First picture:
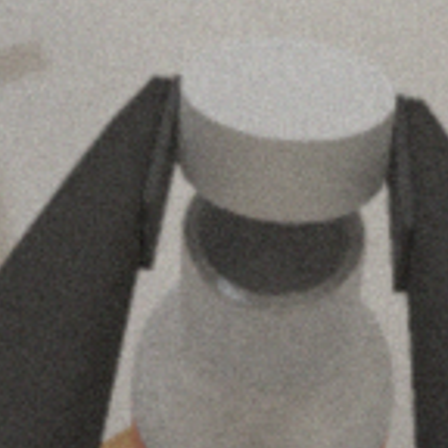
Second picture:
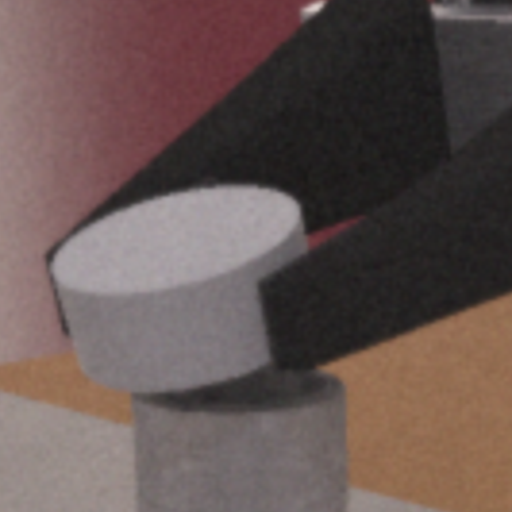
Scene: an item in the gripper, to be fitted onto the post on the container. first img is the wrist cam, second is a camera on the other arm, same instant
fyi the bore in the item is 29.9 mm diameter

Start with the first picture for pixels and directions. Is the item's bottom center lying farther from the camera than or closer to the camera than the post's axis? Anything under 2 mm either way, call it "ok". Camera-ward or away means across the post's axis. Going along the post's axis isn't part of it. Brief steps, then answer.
The first picture: bottom at (281, 161), post at (274, 229)
The second picture: bottom at (200, 335), post at (238, 384)
Let g be the gap along the axis, d the offset away from the first picture's camera, and s the offset to the right in the first picture
s ≈ 0.3 mm
In the first picture it looks 10.2 mm out along the axis: 0.62 g + 0.78 d = 10.2
In the second picture it looks 6.5 mm out along the axis: 0.98 g - 0.16 d + 0.14 s = 6.5
Solving: g = 7.7 mm, d = 6.9 mm
Answer: farther

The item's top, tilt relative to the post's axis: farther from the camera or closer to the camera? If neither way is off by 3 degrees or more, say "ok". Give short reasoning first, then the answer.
If it were straight, the item would be seen about 42° from end-on
It's seen about 58° from end-on
Its top leans 58 - 42 = 16° farther from the camera, so its bottom points closer to the camera
Answer: farther

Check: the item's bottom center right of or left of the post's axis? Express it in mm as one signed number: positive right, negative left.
0.3
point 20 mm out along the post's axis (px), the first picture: (281, 140)
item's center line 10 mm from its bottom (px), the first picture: (286, 105)
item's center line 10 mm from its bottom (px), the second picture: (182, 264)
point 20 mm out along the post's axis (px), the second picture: (233, 233)
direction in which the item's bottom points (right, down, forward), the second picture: [0.19, 0.79, 0.58]
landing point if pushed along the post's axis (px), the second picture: (203, 393)
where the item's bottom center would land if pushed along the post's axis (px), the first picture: (279, 194)
